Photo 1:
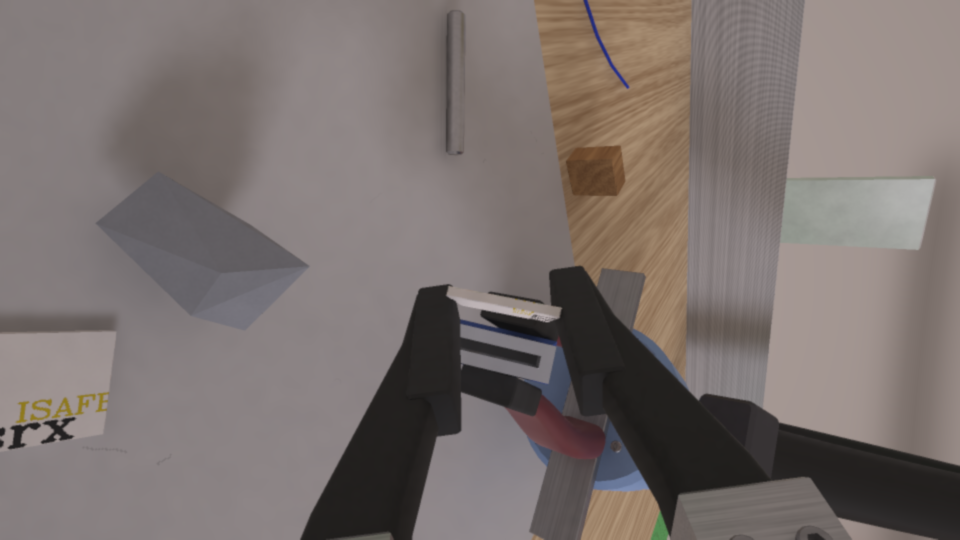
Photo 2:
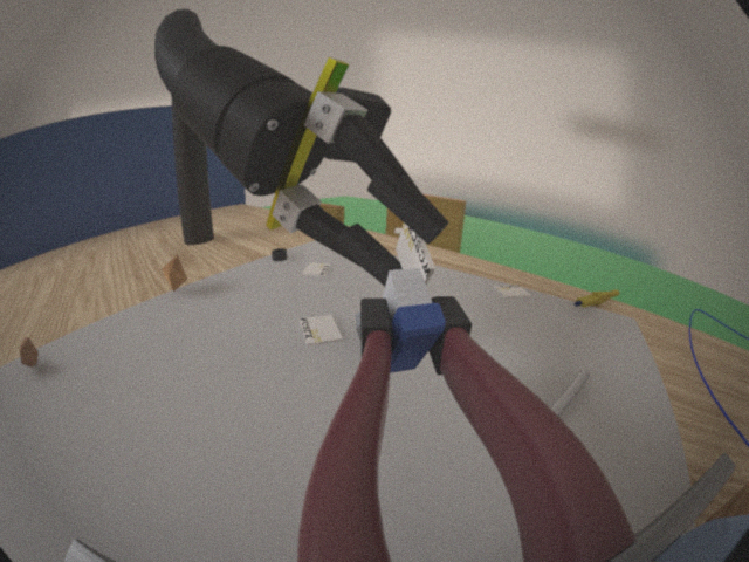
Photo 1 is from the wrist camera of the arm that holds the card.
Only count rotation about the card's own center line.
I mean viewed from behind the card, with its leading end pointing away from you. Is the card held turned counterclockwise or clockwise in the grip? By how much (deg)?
Clockwise, 18.9 deg
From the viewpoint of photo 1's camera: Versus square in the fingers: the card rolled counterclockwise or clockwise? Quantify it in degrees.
Clockwise, 18.9 deg
